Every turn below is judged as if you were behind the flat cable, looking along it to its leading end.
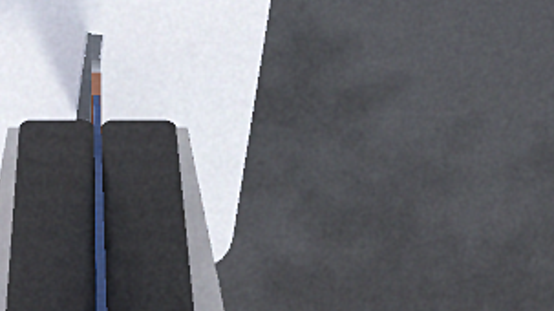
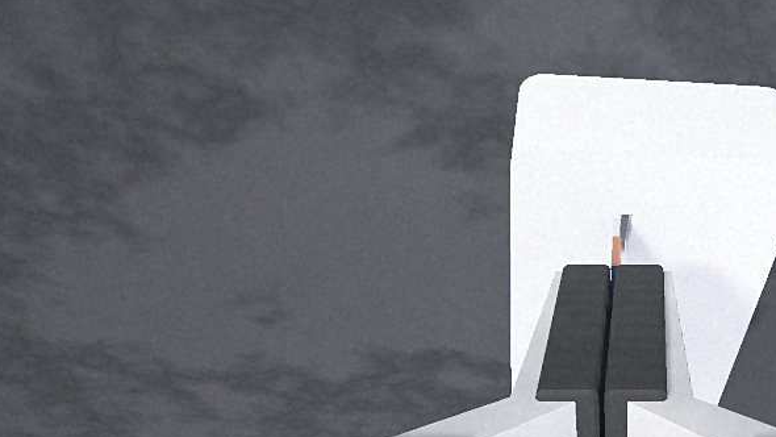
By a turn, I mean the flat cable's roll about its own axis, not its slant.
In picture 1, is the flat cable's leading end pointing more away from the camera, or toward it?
Away
